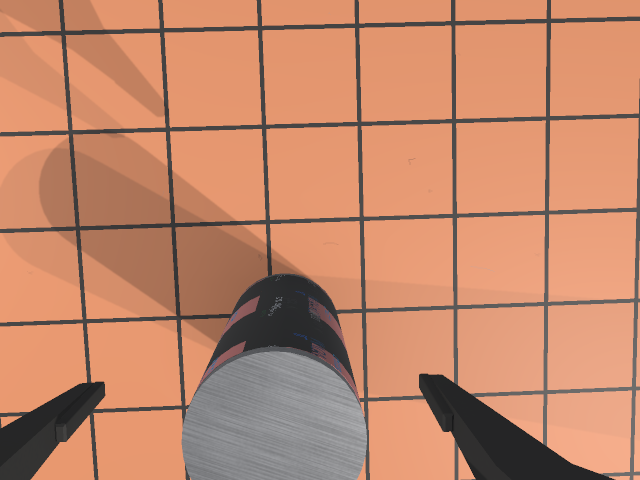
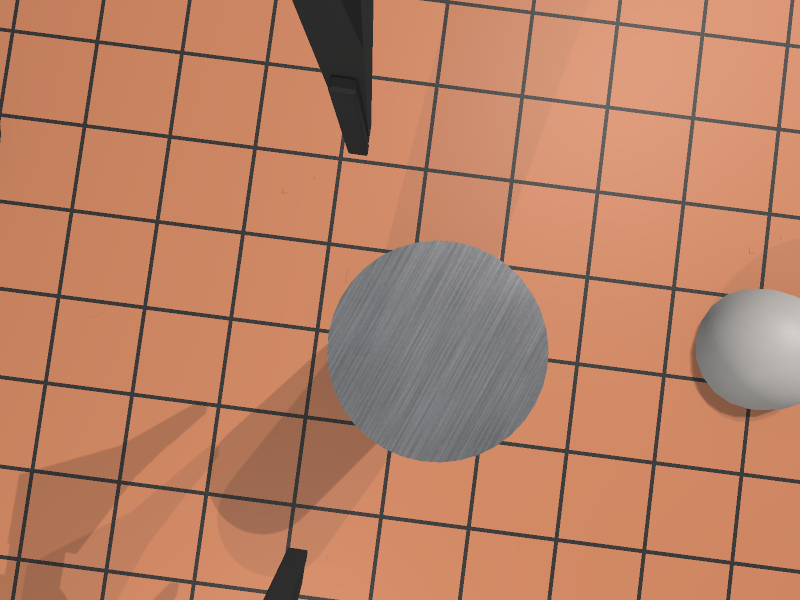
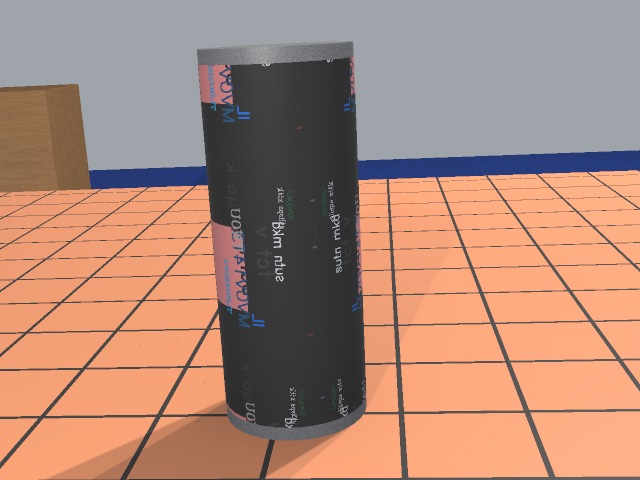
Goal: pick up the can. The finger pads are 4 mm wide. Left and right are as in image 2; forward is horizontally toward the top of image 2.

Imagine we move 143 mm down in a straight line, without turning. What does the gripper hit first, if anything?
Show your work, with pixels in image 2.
Path of the gripper's tip: [328, 349] to [371, 327]
Height above the table: 153 mm to 9 mm
After 130 mm, the body of the gripper hits the can at [354, 423].
Answer: The can
